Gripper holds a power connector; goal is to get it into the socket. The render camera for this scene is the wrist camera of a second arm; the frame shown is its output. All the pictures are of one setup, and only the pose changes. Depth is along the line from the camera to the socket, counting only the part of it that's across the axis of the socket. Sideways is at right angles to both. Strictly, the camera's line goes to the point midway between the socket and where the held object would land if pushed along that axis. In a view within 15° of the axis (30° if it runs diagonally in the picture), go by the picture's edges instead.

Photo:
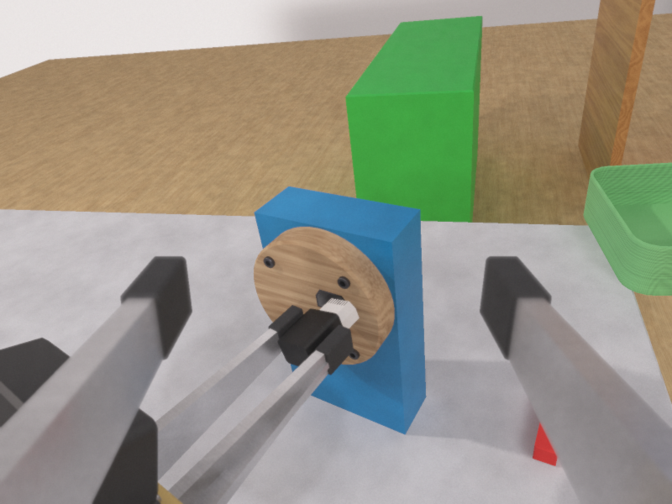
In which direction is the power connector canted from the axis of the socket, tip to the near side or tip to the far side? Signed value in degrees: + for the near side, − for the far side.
4.5
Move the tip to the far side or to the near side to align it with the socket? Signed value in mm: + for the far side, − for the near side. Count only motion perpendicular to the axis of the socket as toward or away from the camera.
5.9
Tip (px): (343, 307)
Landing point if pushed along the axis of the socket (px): (345, 304)

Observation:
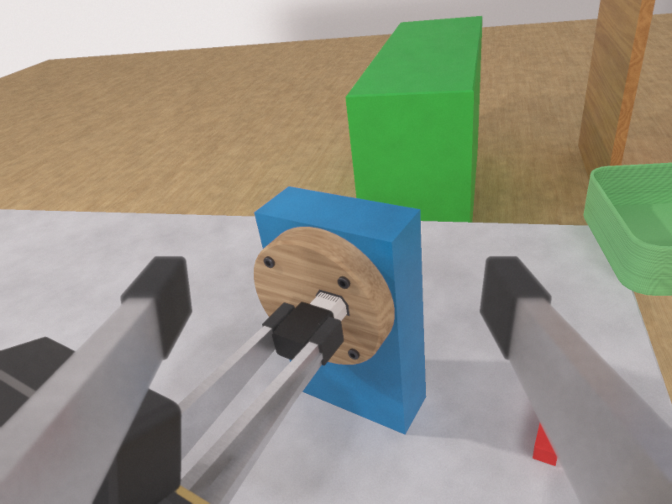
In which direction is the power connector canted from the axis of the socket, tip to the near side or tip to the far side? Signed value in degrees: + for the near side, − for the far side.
0.0
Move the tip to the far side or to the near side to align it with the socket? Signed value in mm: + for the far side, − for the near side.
0.0
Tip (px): (331, 302)
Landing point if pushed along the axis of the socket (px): (331, 301)

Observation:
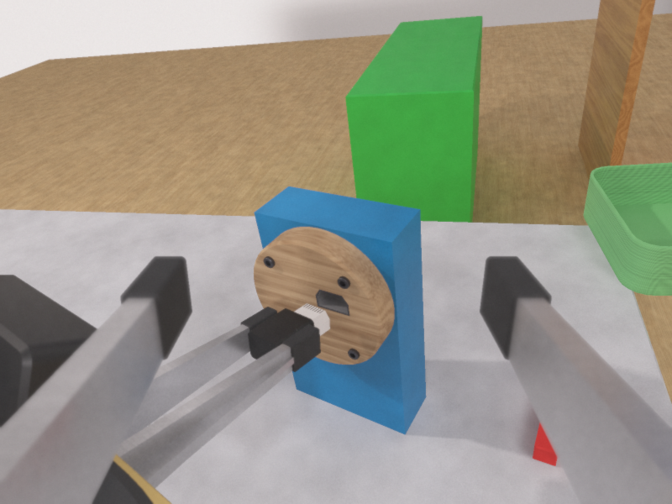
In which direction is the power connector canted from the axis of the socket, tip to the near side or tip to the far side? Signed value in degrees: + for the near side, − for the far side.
-3.8
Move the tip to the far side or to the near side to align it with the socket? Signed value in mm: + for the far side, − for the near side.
-2.7
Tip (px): (316, 315)
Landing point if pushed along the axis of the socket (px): (327, 302)

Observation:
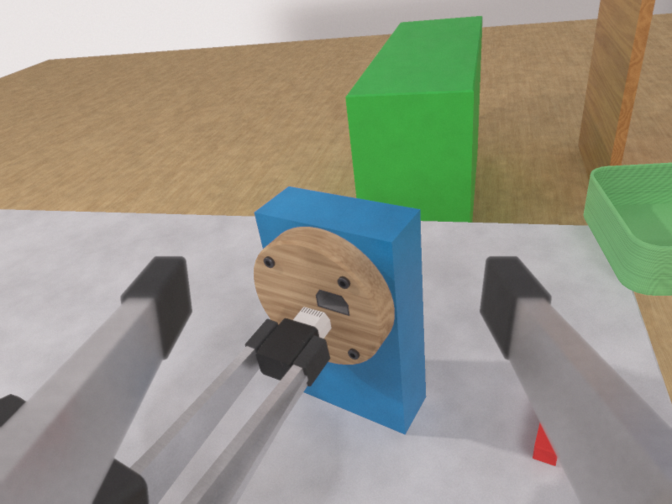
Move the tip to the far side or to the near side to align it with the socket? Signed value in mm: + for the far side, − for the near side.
-3.5
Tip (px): (315, 316)
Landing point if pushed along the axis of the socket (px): (327, 303)

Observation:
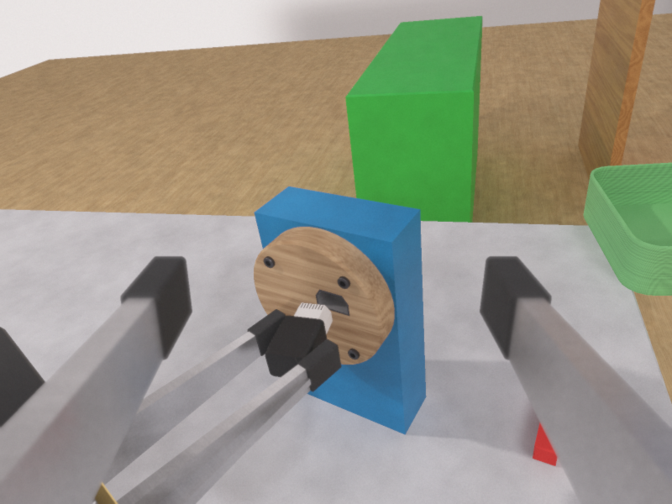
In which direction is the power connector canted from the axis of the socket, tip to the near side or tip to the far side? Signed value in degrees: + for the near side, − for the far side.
-8.9
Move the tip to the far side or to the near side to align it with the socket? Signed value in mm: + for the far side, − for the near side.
4.4
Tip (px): (314, 311)
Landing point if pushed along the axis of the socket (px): (330, 293)

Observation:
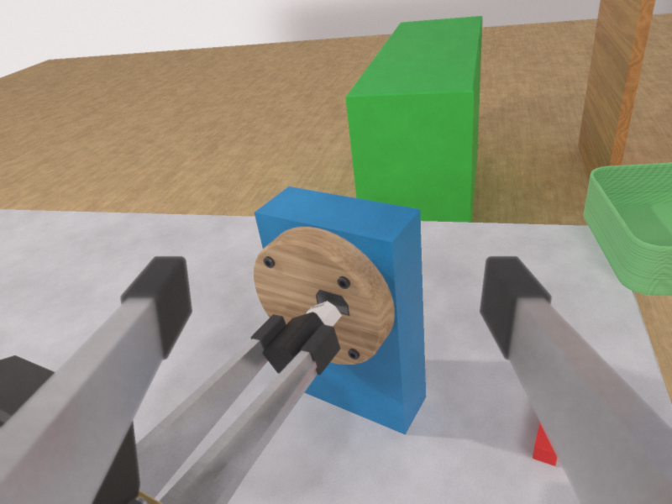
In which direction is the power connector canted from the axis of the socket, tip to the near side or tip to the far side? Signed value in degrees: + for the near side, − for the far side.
0.0
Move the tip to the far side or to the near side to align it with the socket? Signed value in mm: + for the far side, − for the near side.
1.8
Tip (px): (325, 311)
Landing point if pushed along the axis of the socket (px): (334, 301)

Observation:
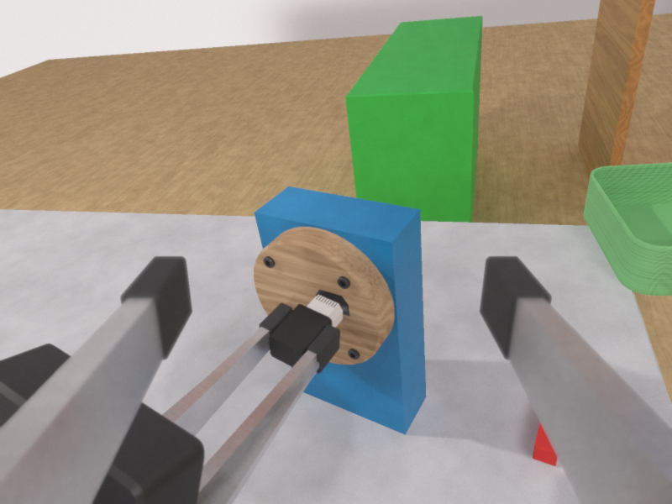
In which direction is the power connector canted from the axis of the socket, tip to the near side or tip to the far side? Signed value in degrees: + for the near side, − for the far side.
0.0
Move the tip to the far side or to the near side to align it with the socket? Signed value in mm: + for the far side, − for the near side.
0.3
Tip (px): (328, 305)
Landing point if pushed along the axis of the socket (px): (332, 301)
